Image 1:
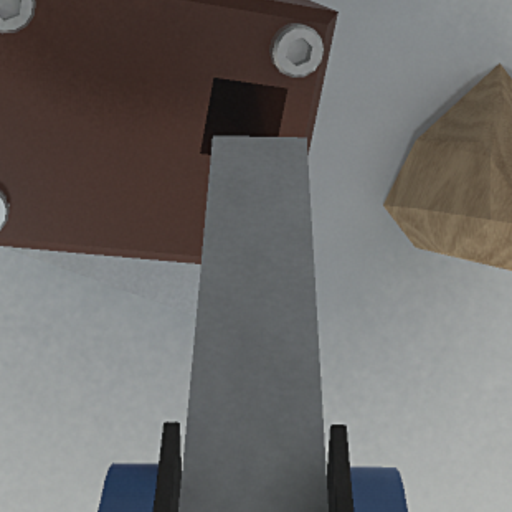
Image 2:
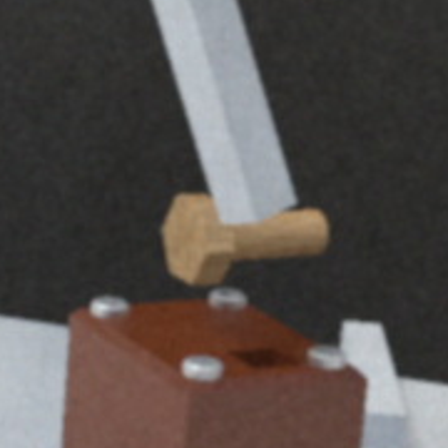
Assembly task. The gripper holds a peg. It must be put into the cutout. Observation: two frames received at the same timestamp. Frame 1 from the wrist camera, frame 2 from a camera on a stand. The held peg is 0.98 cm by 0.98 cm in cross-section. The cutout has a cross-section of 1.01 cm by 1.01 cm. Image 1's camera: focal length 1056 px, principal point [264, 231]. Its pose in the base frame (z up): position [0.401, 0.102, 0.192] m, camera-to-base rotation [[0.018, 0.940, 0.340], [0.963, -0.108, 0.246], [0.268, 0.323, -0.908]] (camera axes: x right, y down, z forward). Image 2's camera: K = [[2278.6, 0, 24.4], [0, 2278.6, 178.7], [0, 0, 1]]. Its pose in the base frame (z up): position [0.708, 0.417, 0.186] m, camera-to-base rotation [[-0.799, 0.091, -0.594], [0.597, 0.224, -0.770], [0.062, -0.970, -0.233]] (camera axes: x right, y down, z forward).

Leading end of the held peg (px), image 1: [259, 177]
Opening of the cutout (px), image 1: [244, 121]
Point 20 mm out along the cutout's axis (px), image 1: [288, 161]
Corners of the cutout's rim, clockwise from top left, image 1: [213, 77], [288, 88], [273, 162], [199, 153]
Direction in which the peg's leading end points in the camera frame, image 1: [0.00, -0.56, 0.83]
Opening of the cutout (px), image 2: [264, 358]
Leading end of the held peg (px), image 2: [258, 213]
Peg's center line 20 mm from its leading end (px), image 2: [226, 107]
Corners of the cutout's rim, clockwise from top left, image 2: [225, 351], [274, 347], [302, 364], [253, 369]
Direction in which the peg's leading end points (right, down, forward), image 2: [0.30, 0.94, 0.16]
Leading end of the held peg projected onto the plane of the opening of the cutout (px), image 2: [246, 350]
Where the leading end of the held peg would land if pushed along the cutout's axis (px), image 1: [207, 122]
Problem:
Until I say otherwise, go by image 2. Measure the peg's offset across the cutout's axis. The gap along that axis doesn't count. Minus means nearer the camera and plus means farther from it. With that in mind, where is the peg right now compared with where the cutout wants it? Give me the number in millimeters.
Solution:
+4 mm
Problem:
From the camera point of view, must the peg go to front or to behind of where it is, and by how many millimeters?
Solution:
To front, 4 mm
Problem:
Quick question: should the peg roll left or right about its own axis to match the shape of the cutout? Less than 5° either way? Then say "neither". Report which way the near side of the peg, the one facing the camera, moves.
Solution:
Left
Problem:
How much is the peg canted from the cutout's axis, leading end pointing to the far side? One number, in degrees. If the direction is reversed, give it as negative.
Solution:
-1
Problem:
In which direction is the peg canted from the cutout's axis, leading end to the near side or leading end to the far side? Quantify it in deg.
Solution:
1° to the near side
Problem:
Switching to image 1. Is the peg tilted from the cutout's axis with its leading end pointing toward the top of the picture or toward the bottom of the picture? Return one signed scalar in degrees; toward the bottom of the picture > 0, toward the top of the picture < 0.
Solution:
-15
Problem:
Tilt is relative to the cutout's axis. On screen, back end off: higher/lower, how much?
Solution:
Lower, 15°
